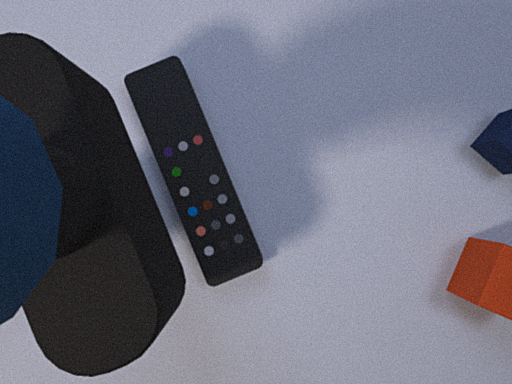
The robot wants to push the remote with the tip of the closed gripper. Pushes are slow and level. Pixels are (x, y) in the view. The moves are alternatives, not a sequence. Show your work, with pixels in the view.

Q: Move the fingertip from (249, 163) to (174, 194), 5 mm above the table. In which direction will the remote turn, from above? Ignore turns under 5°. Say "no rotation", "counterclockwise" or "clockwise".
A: Center of mass: (195, 171)
Looking along the push, its line passes 10 mm left of the center of mass.
Pushing on the left turns it clockwise.
Answer: clockwise

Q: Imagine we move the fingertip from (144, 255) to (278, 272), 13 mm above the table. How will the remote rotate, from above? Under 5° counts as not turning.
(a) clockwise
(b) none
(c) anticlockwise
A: Center of mass: (195, 171)
Looking along the push, its line passes 69 mm right of the center of mass.
Pushing on the right turns it counterclockwise.
Answer: c

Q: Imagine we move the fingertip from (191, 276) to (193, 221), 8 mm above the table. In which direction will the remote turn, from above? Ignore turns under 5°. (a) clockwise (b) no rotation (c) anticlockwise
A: Center of mass: (195, 171)
The line of the push goes through the center of mass.
The fingertip meets that side 66° from head-on, so it slides along it, and the force ends up right of the center of mass.
That turns it counterclockwise.
Answer: c
